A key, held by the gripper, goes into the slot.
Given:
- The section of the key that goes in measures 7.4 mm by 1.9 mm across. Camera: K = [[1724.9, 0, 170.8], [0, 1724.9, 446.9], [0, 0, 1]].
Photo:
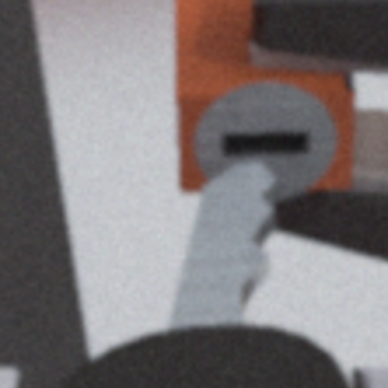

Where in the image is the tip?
(251, 172)
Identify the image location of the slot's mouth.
(265, 143)
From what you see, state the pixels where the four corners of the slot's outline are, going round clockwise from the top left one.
(221, 133), (309, 130), (309, 153), (222, 156)
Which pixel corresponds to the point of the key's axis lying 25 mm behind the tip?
(208, 361)
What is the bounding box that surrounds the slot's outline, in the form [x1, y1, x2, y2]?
[221, 130, 309, 156]
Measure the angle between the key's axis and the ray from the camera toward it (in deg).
36°
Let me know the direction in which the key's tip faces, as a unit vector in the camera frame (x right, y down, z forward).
[0.16, -0.70, 0.70]
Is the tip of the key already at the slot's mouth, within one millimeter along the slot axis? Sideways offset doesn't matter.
no
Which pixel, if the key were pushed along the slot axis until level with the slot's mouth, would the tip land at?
(246, 104)
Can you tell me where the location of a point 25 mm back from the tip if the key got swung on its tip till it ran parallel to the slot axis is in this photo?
(263, 363)
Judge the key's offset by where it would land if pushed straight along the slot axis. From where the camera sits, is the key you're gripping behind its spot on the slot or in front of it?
In front
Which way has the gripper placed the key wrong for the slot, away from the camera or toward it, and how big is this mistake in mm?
Toward the camera, 4.4 mm.
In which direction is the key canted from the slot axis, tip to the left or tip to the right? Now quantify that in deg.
right, 10°
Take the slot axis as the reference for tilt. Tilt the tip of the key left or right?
Left
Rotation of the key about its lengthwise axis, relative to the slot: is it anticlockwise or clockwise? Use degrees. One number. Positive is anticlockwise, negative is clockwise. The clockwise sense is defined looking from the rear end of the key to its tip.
11
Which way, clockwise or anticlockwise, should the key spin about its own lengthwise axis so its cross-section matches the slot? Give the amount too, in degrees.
clockwise, 11°
